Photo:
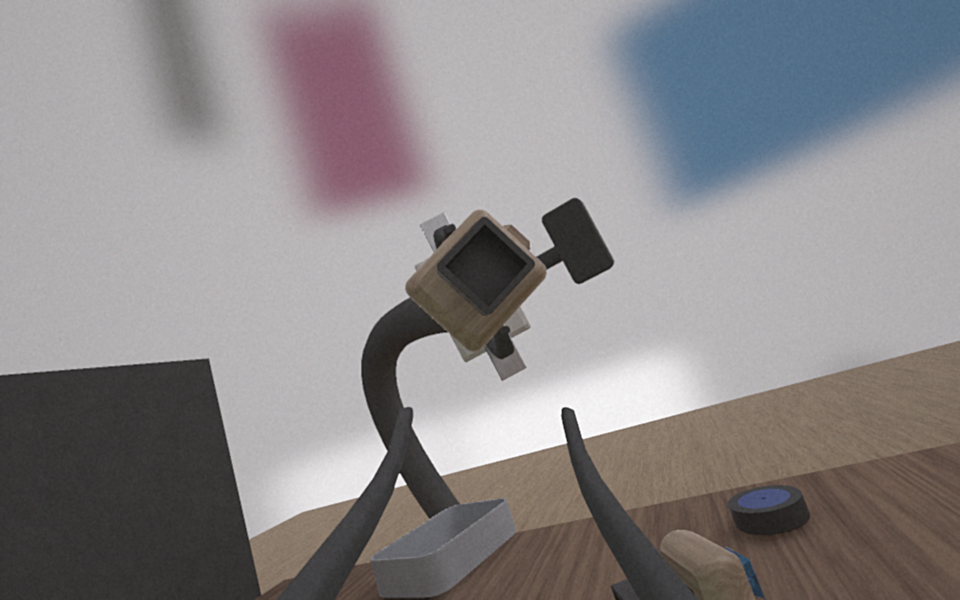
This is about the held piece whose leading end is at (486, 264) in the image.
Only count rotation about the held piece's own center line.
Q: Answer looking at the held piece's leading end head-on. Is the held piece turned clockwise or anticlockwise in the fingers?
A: anticlockwise
